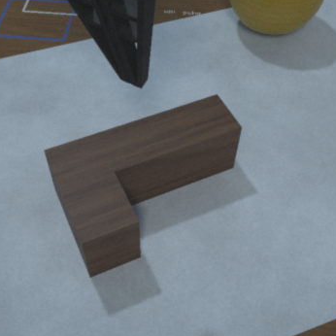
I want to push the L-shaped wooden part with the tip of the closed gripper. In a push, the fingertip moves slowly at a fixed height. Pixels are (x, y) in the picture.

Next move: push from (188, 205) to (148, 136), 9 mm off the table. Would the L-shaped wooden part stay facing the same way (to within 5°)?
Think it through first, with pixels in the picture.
In the picture, it goes mostly up.
The center of mass is at (136, 174). Projected to the push's height, it's at (136, 182).
The push's line passes right of the center of mass.
Pushing up, right of the center of mass, turns it counterclockwise.
Answer: No
